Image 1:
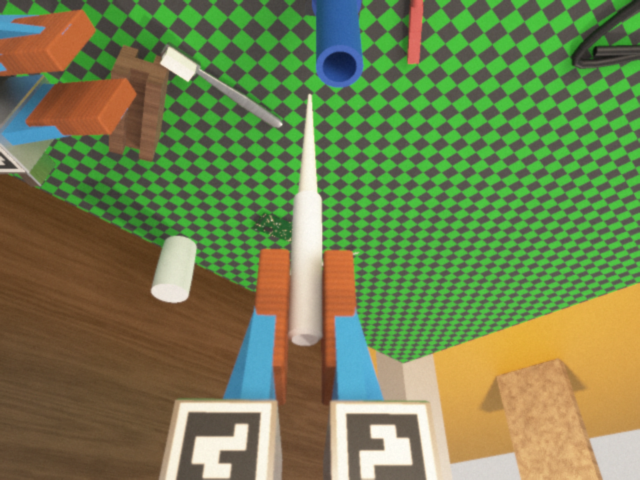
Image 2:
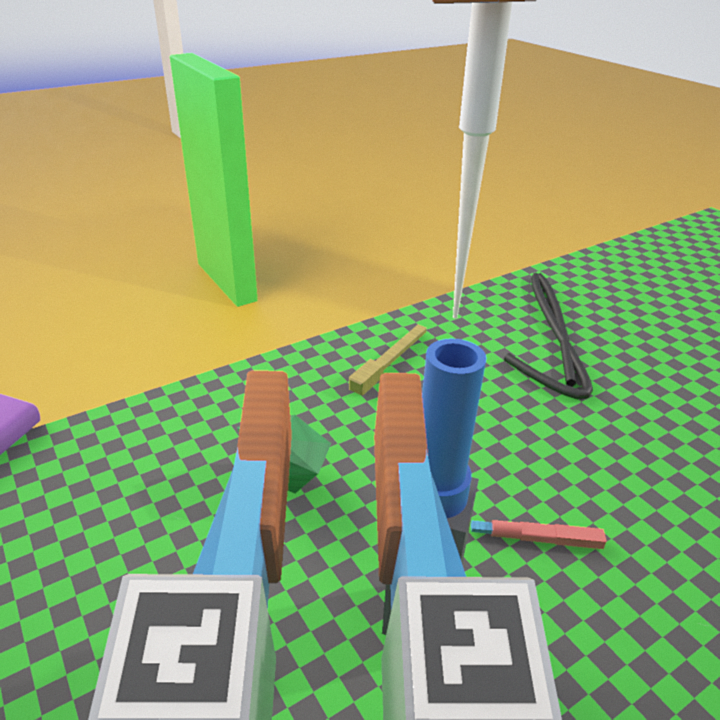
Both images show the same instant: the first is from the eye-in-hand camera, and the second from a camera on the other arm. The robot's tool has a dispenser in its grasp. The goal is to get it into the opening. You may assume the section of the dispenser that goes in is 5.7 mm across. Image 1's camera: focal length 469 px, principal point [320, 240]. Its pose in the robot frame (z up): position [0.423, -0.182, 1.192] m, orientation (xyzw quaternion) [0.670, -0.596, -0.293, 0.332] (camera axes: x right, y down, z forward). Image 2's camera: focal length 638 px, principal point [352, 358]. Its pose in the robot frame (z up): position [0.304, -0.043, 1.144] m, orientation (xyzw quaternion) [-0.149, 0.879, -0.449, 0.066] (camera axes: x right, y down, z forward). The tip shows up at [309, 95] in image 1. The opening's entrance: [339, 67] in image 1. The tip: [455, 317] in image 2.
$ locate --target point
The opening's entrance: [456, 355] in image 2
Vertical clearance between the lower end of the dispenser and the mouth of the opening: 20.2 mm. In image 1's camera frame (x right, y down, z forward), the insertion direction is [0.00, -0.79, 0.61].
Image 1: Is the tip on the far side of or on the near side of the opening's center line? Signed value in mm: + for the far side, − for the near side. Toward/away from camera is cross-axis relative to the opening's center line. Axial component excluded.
-2.0
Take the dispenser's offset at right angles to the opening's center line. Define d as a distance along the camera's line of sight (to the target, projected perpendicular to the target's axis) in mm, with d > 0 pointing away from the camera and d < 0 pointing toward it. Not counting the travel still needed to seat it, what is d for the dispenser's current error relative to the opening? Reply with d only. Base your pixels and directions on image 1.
-2.0
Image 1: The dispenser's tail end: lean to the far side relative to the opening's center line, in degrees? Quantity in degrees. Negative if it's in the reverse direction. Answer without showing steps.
-0.8
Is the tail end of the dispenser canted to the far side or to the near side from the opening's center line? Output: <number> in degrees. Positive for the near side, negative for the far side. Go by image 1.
0.8
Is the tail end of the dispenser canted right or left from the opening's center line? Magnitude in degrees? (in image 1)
0.0°
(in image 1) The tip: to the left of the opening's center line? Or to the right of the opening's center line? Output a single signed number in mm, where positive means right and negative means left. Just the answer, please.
-11.1
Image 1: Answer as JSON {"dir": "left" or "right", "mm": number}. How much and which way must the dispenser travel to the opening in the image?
{"dir": "right", "mm": 11.1}
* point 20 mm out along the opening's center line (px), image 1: [341, 99]
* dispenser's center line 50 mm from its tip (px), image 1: [307, 200]
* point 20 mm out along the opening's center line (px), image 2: [464, 298]
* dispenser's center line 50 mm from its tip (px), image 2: [477, 128]
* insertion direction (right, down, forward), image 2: [-0.02, 0.81, 0.59]
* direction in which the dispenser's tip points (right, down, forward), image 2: [-0.01, 0.81, 0.59]
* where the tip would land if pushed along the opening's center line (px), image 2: [447, 376]
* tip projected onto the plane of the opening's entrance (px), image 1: [310, 63]
